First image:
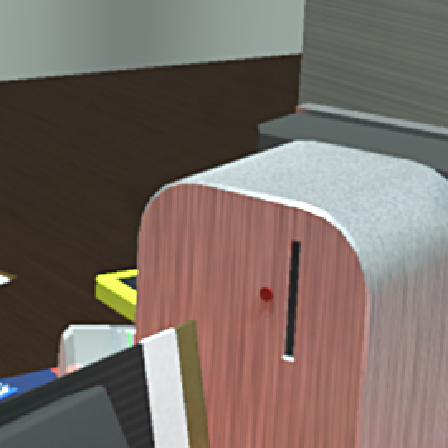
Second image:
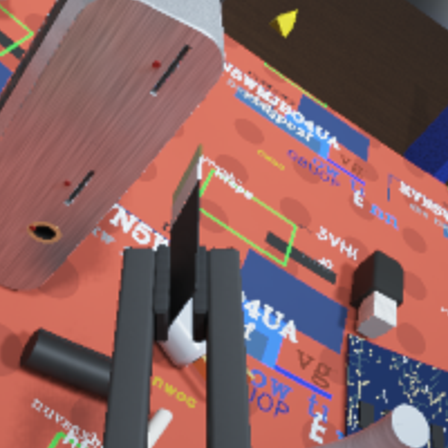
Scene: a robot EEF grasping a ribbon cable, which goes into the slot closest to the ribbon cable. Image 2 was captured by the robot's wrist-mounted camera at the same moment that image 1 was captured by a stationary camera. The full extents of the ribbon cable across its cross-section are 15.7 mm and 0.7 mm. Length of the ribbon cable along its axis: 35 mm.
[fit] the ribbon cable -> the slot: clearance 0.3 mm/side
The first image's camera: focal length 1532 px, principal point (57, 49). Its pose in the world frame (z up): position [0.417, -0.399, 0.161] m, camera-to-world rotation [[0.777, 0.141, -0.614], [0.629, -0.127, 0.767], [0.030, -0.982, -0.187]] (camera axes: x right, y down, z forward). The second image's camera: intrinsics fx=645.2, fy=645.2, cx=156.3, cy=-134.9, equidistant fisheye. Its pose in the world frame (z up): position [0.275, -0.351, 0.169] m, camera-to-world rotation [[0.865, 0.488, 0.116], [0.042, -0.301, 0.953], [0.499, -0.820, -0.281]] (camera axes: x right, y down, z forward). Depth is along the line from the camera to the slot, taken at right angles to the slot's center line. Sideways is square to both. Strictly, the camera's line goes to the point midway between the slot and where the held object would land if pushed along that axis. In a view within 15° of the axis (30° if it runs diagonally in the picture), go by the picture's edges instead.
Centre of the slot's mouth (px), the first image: (291, 300)
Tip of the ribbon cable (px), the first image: (200, 385)
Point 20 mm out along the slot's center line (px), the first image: (209, 340)
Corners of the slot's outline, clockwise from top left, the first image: (290, 241), (299, 243), (291, 358), (283, 356)
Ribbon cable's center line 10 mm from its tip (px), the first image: (149, 410)
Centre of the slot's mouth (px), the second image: (170, 70)
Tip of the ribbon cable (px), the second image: (187, 170)
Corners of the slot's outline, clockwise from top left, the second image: (185, 45), (190, 47), (155, 94), (150, 92)
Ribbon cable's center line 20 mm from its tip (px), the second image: (183, 244)
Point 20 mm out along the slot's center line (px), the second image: (168, 125)
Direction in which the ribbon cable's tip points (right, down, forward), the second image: [0.07, -0.28, 0.96]
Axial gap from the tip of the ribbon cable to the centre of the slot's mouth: 30 mm
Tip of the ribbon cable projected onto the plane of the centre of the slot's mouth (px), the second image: (187, 83)
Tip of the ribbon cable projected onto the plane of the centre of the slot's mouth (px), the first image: (326, 319)
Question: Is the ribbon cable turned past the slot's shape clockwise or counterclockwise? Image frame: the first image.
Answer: counterclockwise
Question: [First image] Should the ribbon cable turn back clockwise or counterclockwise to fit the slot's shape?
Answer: clockwise
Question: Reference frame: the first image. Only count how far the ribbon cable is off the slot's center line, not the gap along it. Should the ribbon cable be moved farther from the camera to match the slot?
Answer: Yes
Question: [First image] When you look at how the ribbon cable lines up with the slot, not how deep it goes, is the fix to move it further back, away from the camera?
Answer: Yes
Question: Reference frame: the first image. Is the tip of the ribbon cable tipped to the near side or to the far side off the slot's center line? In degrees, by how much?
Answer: 2° to the near side
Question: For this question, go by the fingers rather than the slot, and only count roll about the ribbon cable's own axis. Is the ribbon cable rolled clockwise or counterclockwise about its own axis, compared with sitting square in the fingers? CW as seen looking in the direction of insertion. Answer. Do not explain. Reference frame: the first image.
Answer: Clockwise
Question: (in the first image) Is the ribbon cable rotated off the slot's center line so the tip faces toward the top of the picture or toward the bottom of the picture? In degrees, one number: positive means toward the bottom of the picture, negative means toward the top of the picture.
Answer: 1
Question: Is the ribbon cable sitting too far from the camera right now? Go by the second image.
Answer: Yes
